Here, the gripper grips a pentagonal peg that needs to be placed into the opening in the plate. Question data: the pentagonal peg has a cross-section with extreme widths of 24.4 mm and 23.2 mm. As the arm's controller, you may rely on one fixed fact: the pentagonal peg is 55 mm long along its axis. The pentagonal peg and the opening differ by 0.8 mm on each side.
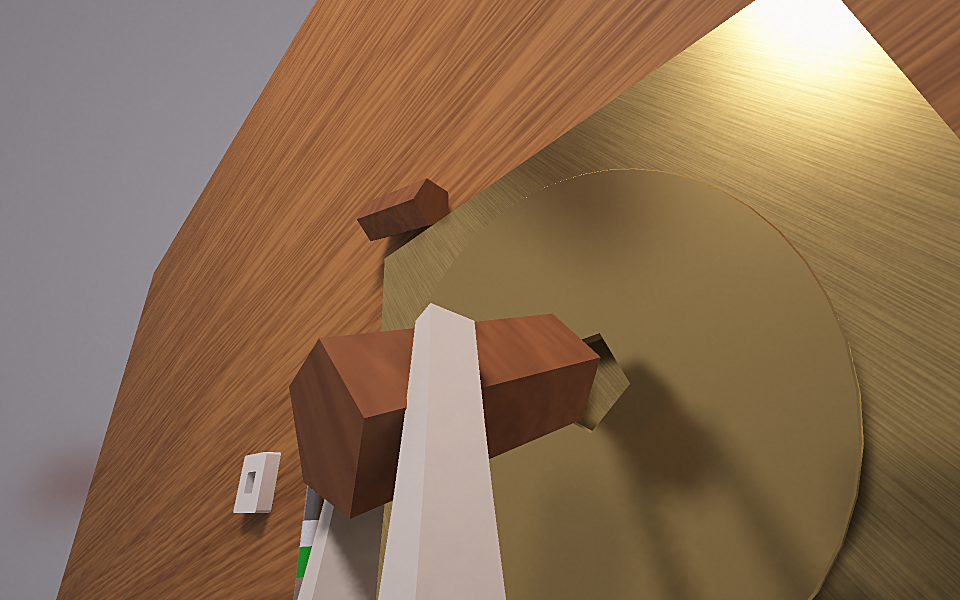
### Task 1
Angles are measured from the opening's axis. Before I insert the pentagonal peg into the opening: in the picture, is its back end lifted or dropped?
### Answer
Dropped

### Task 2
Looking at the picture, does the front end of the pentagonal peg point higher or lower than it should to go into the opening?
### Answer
higher

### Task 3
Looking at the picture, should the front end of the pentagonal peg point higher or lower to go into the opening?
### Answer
lower

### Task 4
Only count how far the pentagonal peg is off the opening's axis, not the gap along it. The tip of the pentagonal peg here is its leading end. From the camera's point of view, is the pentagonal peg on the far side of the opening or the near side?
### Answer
The near side

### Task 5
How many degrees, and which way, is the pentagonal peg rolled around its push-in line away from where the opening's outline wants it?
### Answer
13° counterclockwise.

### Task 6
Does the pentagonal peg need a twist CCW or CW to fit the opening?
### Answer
It needs a 13° twist CW.

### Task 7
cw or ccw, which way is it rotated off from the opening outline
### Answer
ccw
